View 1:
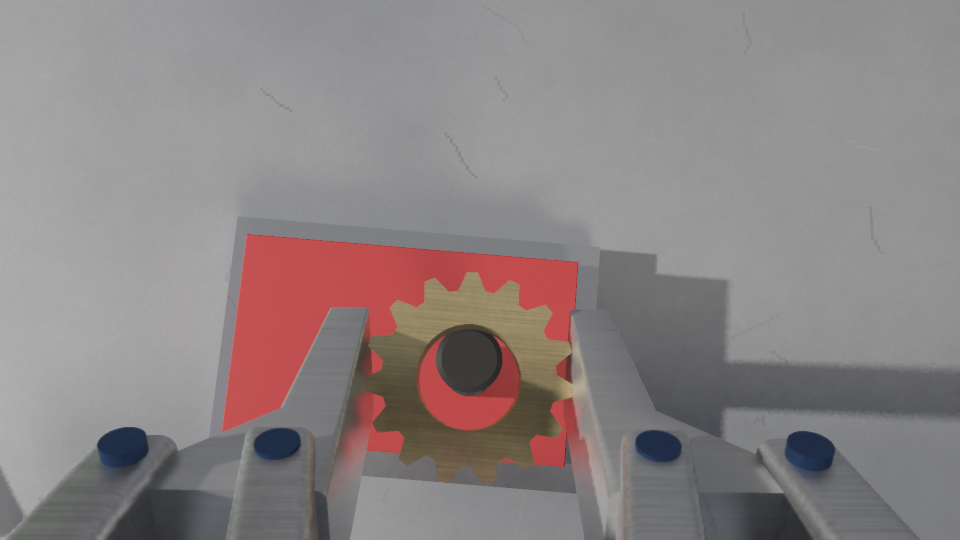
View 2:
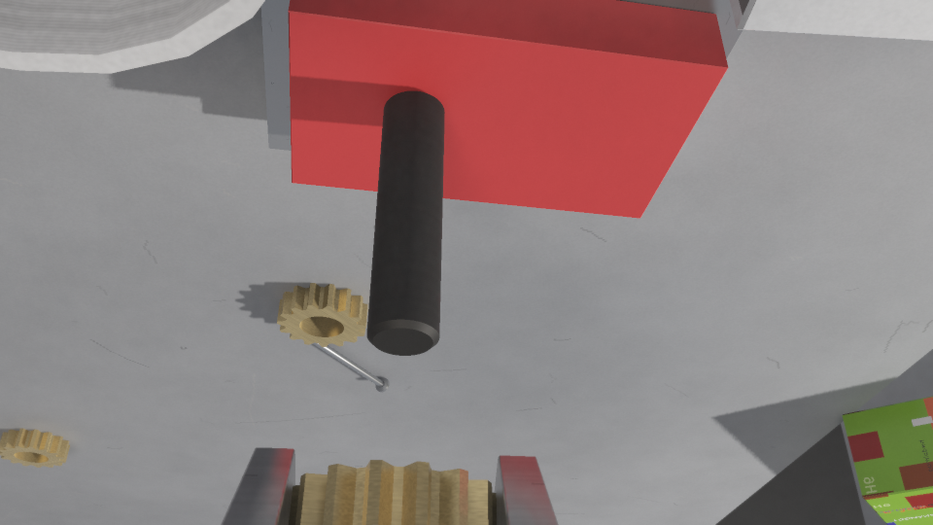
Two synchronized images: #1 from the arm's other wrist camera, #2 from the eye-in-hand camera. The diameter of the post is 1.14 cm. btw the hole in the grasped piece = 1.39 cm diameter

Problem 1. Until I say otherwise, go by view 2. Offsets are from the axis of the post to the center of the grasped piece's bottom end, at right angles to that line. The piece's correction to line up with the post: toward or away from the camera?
Away

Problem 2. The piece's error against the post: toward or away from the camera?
Toward

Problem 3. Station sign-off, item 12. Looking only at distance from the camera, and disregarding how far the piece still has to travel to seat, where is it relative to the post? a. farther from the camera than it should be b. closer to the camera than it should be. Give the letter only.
b
